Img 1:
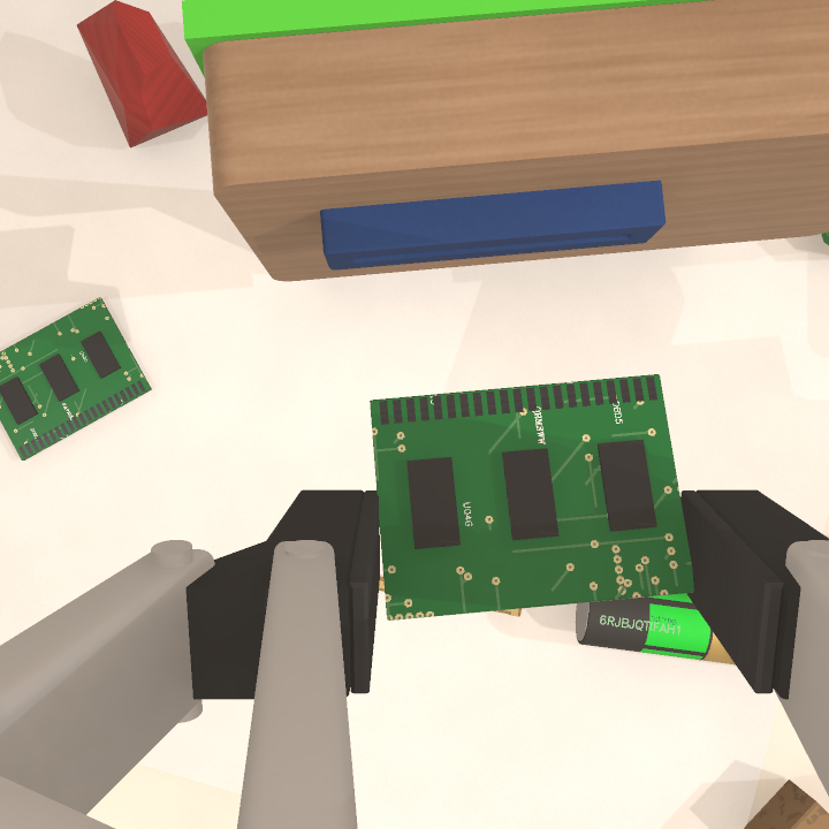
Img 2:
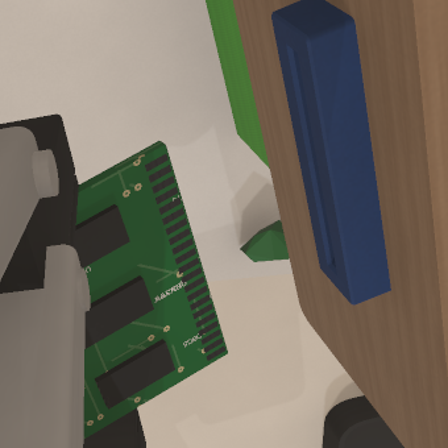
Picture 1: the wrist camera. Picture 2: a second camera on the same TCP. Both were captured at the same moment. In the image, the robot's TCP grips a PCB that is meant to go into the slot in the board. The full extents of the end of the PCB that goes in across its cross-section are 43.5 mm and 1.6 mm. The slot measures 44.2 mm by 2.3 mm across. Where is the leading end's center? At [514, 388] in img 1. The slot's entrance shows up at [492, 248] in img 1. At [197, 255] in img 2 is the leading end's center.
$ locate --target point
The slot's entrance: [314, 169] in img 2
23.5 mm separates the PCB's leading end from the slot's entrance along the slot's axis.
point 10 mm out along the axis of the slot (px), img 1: [498, 309]
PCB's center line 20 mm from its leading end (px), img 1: [530, 520]
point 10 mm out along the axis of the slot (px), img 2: [255, 193]
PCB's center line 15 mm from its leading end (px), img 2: [114, 302]
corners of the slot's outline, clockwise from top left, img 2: [288, 49], [296, 54], [335, 272], [328, 264]
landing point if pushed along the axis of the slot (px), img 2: [340, 196]
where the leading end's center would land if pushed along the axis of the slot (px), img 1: [499, 234]
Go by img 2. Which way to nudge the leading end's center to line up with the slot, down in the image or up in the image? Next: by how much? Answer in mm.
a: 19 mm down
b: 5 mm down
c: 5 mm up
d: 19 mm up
c
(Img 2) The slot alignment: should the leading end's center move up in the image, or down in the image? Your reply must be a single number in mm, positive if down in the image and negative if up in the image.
-5
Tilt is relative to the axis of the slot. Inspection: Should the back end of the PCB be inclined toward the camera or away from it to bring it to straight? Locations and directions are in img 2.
The back end should be inclined 9° away from the camera.
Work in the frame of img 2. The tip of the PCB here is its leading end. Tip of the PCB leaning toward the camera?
No
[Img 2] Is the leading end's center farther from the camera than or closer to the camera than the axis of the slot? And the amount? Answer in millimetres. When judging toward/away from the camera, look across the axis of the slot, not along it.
6 mm closer
